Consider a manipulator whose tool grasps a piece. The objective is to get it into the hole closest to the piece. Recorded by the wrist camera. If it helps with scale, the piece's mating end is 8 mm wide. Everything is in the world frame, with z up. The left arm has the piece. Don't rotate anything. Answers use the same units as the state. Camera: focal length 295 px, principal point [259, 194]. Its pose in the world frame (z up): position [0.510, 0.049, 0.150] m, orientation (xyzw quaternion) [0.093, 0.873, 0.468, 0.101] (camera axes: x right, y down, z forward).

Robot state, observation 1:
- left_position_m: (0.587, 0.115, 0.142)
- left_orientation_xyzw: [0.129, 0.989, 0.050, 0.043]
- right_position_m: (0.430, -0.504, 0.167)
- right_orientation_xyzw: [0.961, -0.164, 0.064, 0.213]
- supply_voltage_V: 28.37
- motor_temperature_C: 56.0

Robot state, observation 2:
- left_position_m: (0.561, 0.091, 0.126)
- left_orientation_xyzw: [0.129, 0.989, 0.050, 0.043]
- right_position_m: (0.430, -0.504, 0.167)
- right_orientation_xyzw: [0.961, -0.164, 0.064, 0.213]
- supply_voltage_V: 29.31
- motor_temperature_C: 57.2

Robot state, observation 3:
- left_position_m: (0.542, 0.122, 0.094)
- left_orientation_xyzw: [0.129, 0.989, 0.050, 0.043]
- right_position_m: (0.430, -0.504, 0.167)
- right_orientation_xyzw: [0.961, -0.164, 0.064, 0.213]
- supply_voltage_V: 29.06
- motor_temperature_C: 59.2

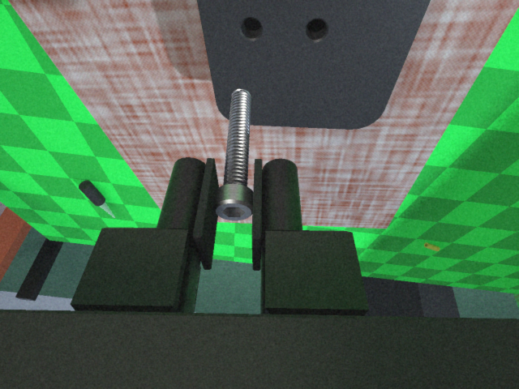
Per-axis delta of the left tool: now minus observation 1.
(-0.045, 0.007, -0.048)

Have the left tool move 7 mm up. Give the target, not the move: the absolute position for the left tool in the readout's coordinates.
(0.542, 0.122, 0.101)

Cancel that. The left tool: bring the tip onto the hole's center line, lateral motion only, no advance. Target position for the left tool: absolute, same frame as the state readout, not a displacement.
(0.542, 0.118, 0.094)
